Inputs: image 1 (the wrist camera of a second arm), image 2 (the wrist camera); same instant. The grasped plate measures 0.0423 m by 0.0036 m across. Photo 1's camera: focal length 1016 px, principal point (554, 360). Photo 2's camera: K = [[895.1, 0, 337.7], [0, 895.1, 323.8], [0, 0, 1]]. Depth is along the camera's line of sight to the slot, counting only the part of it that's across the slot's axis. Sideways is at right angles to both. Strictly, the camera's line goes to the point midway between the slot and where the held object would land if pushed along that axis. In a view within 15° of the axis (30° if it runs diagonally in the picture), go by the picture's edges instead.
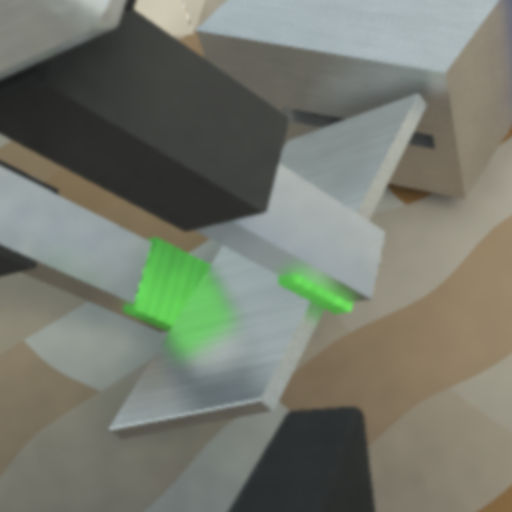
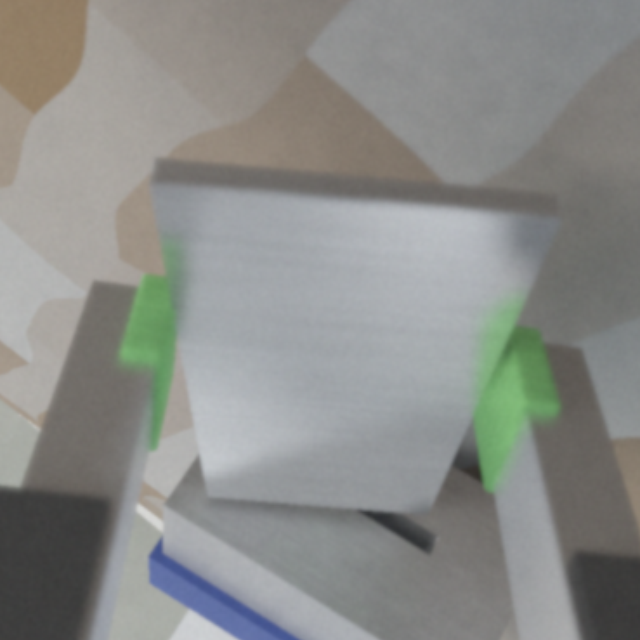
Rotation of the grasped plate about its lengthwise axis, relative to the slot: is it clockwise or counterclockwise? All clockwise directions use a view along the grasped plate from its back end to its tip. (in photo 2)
Counterclockwise

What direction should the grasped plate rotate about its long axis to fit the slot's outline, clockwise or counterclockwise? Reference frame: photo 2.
Clockwise

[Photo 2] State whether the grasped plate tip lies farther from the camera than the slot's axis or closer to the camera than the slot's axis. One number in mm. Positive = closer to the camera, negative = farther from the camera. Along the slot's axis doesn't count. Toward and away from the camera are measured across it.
5

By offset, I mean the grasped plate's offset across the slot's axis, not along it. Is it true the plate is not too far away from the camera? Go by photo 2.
Yes

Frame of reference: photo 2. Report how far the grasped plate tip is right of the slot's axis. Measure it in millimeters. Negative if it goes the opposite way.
-3

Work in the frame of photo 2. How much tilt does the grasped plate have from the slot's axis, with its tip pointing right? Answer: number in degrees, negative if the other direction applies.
7.5
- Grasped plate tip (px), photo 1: (355, 123)
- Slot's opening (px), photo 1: (357, 127)
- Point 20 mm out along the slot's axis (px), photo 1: (319, 176)
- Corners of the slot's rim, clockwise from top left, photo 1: (282, 106), (432, 135), (435, 149), (286, 120)
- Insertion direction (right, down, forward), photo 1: [0.34, -0.73, 0.60]
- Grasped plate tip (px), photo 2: (318, 497)
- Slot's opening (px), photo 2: (341, 489)
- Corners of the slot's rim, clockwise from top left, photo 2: (255, 424), (439, 536), (429, 555), (244, 441)
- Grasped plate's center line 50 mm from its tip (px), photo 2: (333, 379)
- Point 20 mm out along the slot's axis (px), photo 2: (360, 458)
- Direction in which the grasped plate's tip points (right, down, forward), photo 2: [-0.06, 0.51, 0.86]
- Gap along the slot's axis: 5 mm
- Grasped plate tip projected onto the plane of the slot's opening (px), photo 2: (315, 503)
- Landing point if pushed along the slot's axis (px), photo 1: (363, 112)

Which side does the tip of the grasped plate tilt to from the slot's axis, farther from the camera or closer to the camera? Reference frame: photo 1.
Farther
